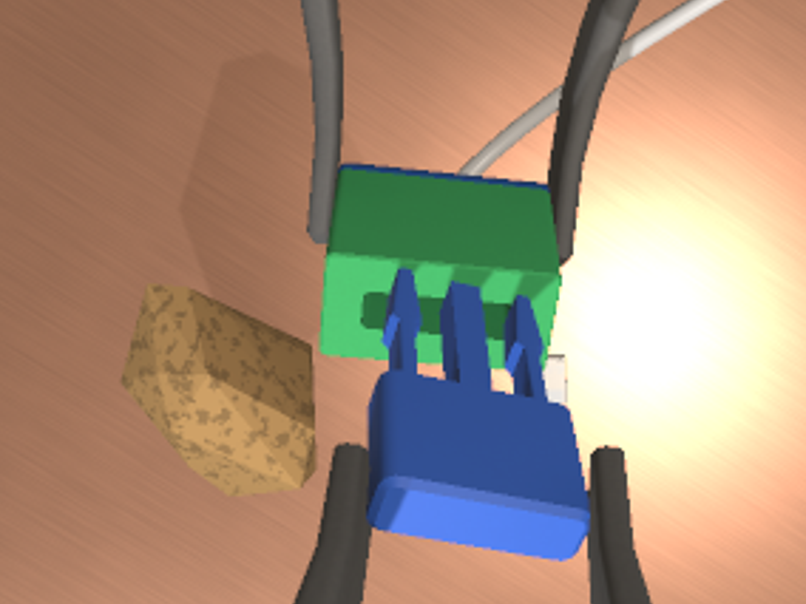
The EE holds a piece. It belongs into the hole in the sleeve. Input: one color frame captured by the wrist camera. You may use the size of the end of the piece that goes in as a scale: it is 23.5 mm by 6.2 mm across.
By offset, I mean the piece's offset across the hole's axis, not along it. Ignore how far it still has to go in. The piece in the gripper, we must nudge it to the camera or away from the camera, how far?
Away from the camera, 5 mm.

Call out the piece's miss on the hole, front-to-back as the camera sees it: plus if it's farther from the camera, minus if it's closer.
-5 mm

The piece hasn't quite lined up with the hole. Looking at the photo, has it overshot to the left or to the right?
It has overshot to the right.

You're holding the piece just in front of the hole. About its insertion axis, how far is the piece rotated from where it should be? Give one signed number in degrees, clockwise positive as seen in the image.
+11°

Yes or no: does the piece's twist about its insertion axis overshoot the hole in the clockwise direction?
Yes

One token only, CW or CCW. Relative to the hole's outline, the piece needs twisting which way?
CCW

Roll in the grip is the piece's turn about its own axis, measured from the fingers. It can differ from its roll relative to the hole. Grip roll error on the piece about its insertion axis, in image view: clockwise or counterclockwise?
clockwise

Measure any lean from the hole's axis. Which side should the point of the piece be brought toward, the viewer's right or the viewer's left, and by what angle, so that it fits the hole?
The viewer's right, 3°
